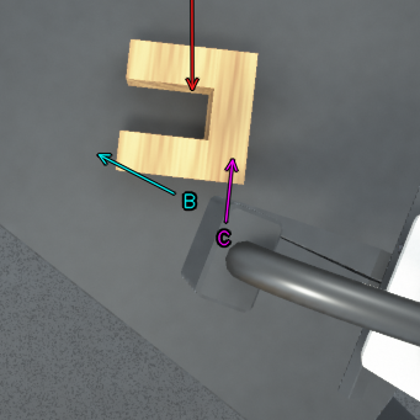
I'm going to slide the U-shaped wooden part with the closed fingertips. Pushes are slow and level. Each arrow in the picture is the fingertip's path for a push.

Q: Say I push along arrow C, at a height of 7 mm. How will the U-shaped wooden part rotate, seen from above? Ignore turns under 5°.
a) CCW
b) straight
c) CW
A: a
